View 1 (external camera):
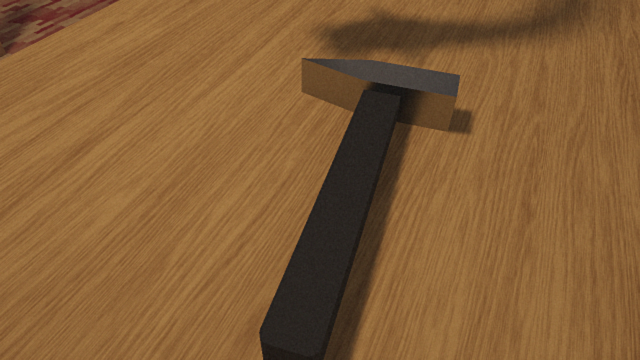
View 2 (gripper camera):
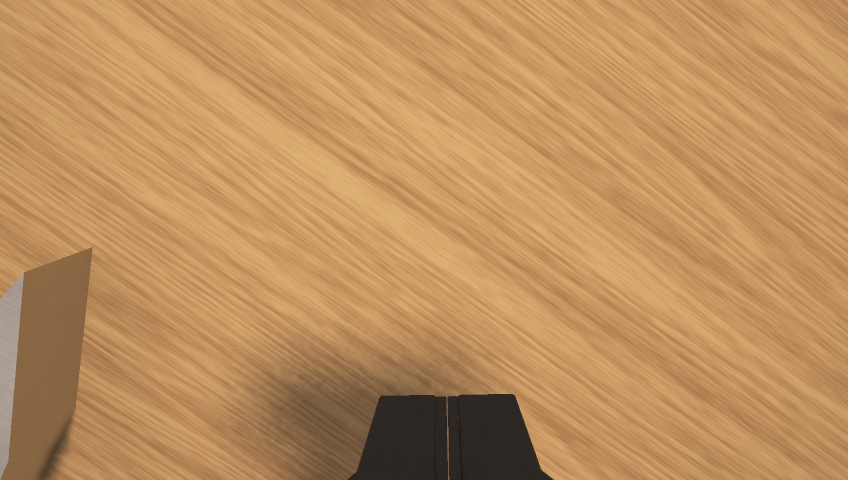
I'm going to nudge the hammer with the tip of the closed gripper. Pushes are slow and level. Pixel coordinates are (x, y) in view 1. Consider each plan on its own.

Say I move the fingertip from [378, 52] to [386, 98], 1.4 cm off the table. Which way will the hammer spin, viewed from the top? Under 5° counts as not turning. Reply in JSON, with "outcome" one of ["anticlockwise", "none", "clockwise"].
{"outcome": "none"}

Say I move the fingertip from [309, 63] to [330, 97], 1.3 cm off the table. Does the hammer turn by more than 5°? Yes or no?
Yes

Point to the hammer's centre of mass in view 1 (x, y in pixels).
[386, 100]

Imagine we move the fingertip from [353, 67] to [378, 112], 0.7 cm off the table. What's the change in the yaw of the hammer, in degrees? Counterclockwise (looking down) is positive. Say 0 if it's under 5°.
23
